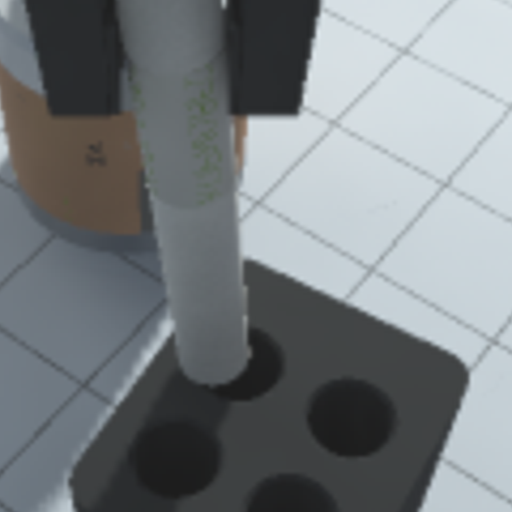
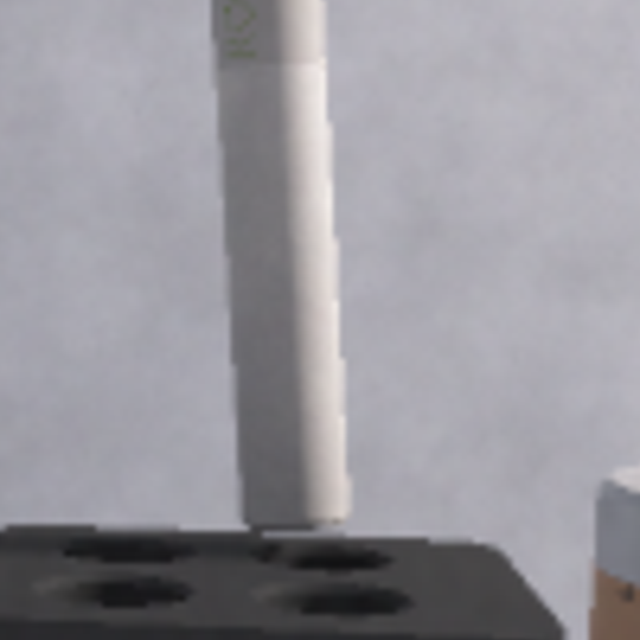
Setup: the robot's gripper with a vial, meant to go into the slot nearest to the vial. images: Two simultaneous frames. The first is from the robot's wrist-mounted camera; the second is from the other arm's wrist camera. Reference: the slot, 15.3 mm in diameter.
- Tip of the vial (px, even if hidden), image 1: (213, 356)
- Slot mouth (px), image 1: (240, 363)
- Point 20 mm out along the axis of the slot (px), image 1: (244, 300)
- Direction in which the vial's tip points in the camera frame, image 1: [0.08, 0.45, 0.89]
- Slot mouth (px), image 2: (320, 556)
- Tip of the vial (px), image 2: (295, 524)
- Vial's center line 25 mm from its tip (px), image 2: (283, 315)
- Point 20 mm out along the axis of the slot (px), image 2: (327, 387)
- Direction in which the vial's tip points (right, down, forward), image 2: [0.06, 1.00, 0.05]
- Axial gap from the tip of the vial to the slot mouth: 3.0 mm
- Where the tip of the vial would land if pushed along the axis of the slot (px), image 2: (294, 549)
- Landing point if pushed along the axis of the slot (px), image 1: (213, 365)
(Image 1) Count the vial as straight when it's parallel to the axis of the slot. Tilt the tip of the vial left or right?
Left
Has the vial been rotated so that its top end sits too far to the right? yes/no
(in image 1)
no
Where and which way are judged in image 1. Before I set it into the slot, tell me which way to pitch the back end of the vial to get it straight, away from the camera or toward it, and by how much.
Away from the camera by 4°
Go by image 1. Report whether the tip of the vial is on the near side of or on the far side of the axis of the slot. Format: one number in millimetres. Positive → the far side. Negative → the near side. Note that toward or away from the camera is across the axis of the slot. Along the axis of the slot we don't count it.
-0.7
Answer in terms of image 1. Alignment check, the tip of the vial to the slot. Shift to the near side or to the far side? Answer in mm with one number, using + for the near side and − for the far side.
-0.7
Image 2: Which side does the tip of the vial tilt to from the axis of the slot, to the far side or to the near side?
Near side
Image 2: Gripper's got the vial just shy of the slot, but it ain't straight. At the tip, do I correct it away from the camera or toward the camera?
Away
